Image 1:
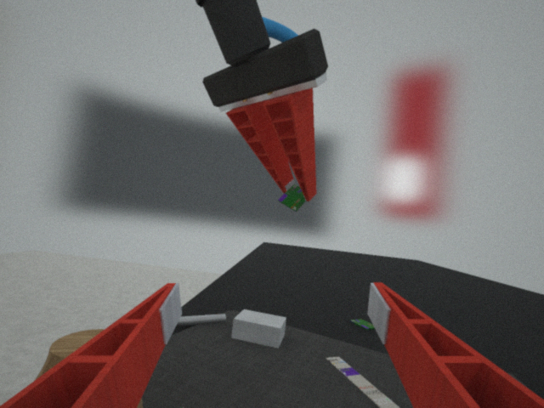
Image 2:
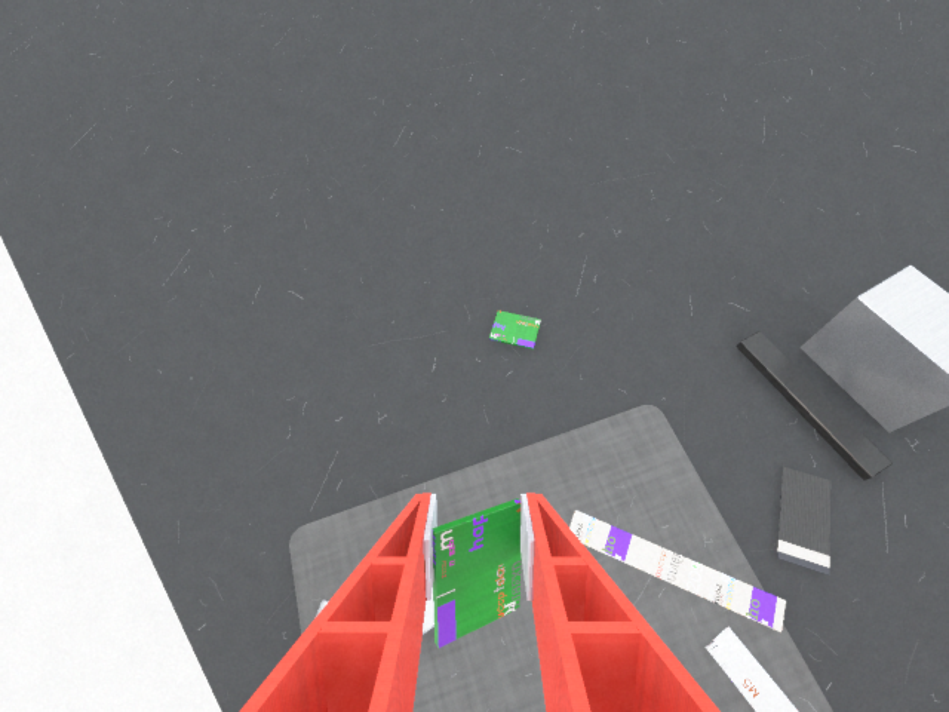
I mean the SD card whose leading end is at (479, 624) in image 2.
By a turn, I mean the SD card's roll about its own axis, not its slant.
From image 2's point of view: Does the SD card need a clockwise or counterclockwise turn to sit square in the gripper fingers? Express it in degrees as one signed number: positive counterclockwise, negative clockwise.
-31
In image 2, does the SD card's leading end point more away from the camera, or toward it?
Away
